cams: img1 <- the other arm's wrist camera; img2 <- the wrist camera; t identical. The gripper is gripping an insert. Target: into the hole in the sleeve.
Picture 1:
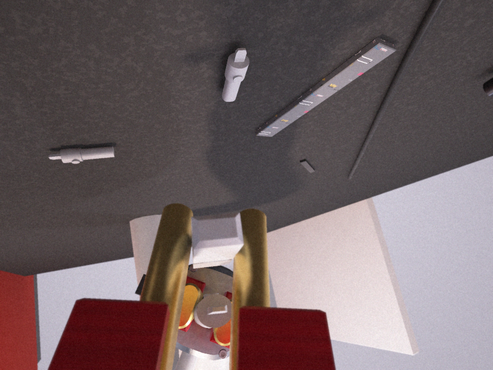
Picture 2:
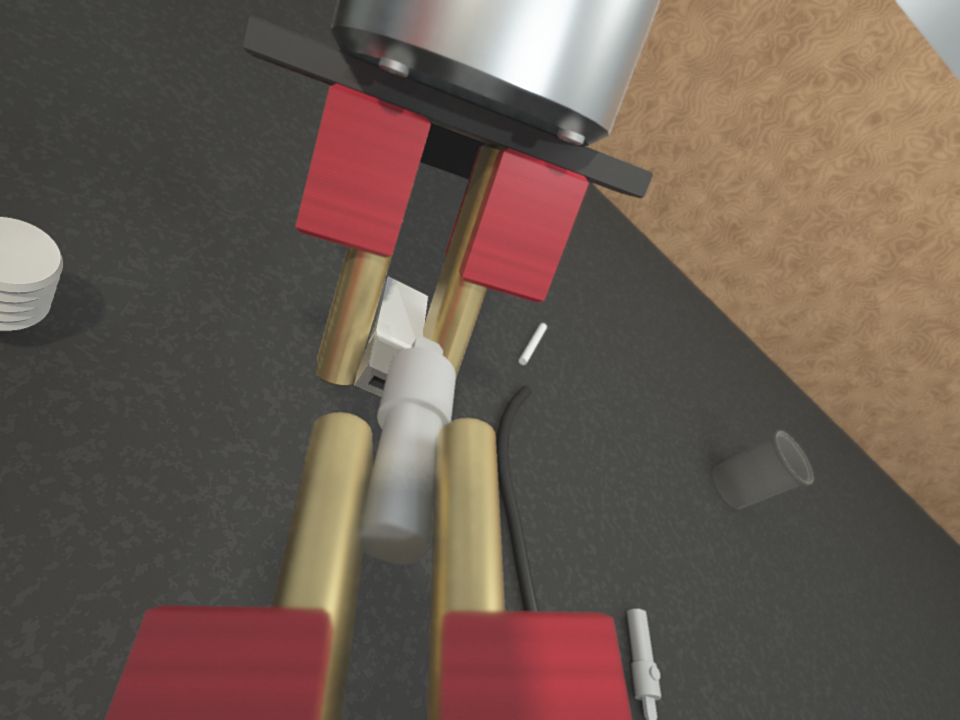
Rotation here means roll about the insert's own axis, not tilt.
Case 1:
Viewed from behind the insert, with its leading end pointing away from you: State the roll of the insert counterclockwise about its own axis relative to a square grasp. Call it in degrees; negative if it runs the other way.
-25
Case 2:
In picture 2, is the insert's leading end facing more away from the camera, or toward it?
away
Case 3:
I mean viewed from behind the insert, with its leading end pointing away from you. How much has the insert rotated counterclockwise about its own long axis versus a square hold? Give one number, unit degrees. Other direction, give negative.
-25
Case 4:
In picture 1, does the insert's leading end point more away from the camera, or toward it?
toward
